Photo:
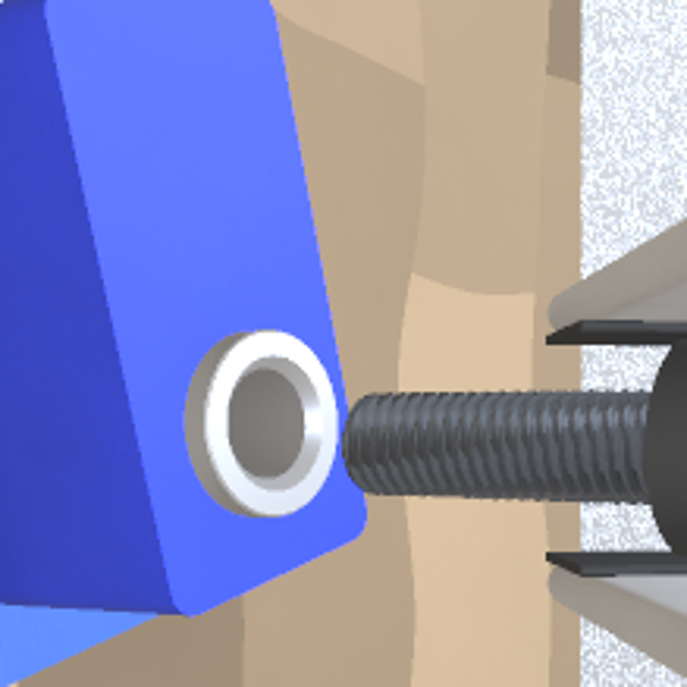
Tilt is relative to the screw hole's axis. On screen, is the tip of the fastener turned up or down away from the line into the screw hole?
up
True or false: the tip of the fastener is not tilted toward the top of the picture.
False
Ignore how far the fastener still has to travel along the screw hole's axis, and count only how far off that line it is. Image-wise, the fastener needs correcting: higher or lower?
Higher
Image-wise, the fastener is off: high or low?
Low
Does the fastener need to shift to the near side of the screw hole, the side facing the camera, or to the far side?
near
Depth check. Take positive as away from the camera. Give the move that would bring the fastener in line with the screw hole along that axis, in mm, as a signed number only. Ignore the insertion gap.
-2
